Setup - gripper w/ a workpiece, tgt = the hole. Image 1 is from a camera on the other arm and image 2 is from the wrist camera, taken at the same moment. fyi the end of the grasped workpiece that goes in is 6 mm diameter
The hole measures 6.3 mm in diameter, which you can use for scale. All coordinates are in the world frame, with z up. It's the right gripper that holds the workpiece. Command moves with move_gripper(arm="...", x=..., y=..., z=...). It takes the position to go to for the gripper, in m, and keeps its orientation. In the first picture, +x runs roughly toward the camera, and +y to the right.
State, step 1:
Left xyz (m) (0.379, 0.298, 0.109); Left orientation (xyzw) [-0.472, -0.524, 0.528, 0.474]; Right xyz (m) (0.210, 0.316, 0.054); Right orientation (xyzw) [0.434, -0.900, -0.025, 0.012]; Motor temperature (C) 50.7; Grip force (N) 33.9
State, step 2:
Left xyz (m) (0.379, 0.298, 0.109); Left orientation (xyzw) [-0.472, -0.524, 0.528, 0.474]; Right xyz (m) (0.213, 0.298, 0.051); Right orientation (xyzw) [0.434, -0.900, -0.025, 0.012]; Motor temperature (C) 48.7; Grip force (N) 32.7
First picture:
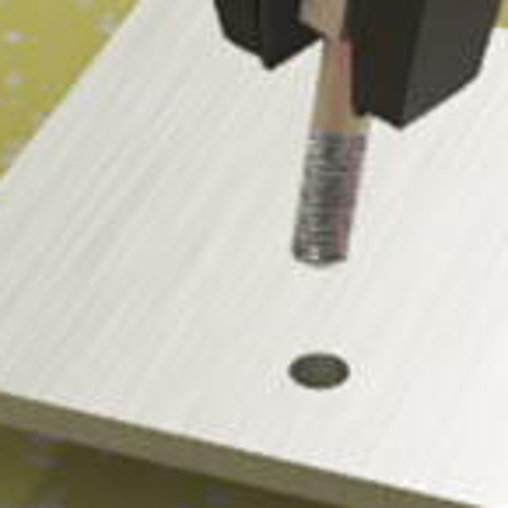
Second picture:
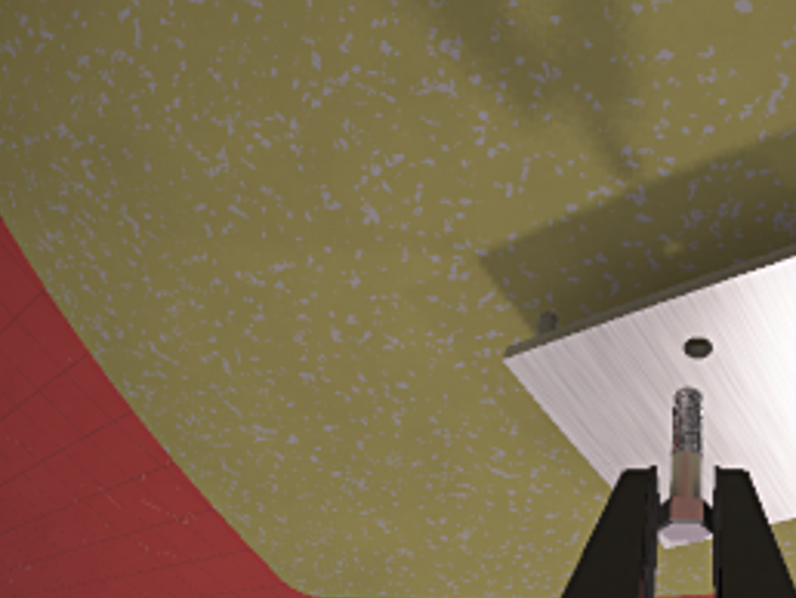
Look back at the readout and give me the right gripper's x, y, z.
(0.213, 0.298, 0.051)
